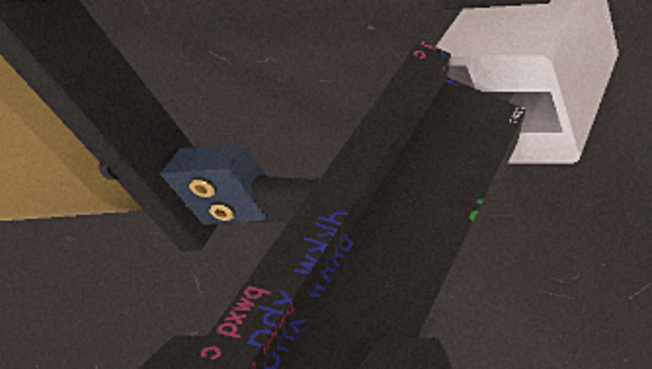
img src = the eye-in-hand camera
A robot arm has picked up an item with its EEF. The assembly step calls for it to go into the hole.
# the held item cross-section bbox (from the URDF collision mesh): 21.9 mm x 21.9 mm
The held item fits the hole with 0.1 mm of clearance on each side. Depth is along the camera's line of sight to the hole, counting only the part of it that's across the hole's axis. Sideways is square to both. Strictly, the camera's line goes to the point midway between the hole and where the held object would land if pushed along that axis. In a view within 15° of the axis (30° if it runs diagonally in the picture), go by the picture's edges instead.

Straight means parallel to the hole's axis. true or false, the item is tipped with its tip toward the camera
true
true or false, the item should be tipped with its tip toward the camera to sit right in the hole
false
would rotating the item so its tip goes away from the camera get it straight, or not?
yes
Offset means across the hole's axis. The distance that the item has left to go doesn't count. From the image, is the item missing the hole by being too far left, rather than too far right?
Yes
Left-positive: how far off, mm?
6.9 mm
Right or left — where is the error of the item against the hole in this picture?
Left
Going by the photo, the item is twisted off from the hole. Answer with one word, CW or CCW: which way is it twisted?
CW
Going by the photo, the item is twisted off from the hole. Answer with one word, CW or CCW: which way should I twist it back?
CCW
